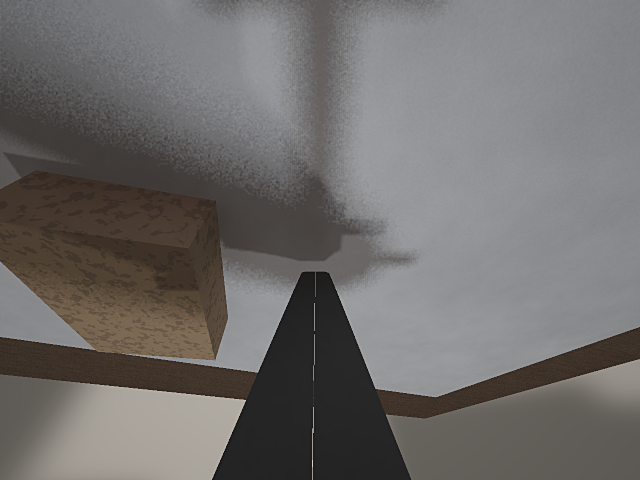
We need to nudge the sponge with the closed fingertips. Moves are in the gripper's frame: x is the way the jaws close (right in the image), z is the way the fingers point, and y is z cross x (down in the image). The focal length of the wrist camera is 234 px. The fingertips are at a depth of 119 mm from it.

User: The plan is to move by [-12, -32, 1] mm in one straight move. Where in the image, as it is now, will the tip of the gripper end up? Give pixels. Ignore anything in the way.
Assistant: [287, 225]

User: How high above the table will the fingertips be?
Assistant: 10 mm

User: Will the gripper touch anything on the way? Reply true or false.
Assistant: false

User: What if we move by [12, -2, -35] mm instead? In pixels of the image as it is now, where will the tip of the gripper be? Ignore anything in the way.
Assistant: [345, 343]

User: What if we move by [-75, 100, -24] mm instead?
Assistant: [210, 387]

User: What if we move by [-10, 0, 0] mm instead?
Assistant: [294, 275]

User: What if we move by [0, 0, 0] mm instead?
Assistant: [315, 275]
